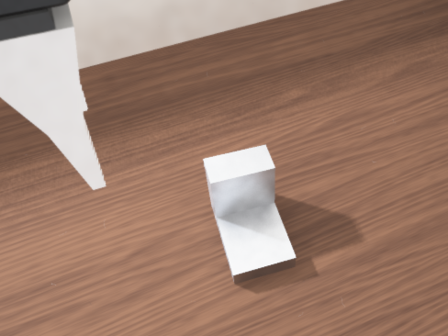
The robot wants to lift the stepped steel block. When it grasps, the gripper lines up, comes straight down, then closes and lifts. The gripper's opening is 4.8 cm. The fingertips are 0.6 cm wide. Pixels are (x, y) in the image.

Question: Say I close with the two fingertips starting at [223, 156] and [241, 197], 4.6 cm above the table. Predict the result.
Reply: It's held firmly, and lifts cleanly.
